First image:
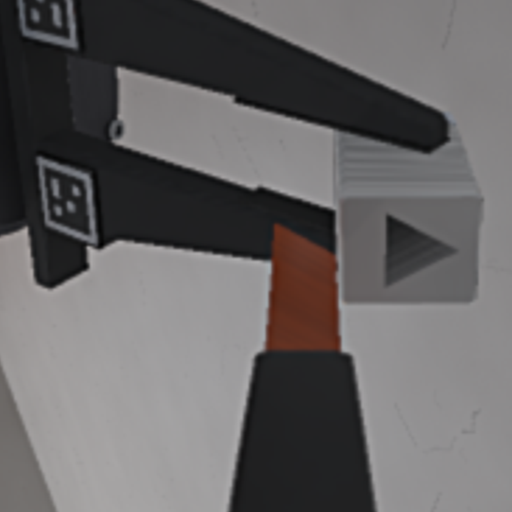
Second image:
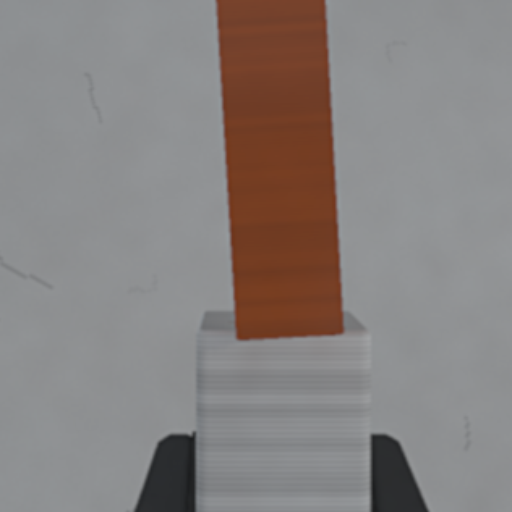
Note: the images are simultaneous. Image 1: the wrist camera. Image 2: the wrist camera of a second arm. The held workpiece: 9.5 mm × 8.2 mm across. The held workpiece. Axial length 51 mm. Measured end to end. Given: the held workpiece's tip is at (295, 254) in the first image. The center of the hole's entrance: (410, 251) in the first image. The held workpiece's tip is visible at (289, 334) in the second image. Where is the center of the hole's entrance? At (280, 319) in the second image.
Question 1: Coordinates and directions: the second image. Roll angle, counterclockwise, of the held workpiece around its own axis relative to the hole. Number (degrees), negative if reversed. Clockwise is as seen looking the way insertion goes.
-1
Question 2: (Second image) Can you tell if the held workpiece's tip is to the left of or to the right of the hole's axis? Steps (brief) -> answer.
Tip at (289, 334), hole at (280, 319)
Gap along the axis ≈ 0.4 mm
Pushed straight in, it lands at (289, 338)
Its miss has a component of 9.1 px right
Scale that way ≈ 10.22 px/mm
Offset = 9.1 / 10.22 = 0.9 mm
=> right
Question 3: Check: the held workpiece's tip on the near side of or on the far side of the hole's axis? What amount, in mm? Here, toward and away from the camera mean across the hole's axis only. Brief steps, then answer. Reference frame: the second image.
The second image: tip at (289, 334), hole at (280, 319)
The first image: tip at (295, 254), hole at (410, 251)
Let g be the gap along the axis, d the offset away from the second image's camera, and s the offset to the right in the second image
s ≈ 0.9 mm
In the second image it looks -1.3 mm out along the axis: 0.99 g + 0.11 d = -1.3
In the first image it looks -15.2 mm across the axis (right is positive): 0.97 d - 0.24 s = -15.2
Solving: g = 0.4 mm, d = -15.4 mm
=> near side, 15.4 mm
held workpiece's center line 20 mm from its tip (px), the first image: (292, 330)
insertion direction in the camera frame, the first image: [0.02, -0.39, 0.92]
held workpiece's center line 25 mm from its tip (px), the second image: (273, 57)
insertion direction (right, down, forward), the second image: [0.00, 1.00, 0.04]
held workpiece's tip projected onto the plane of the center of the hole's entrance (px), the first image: (295, 253)
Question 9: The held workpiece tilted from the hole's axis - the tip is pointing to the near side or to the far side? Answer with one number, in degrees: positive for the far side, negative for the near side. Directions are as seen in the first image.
3
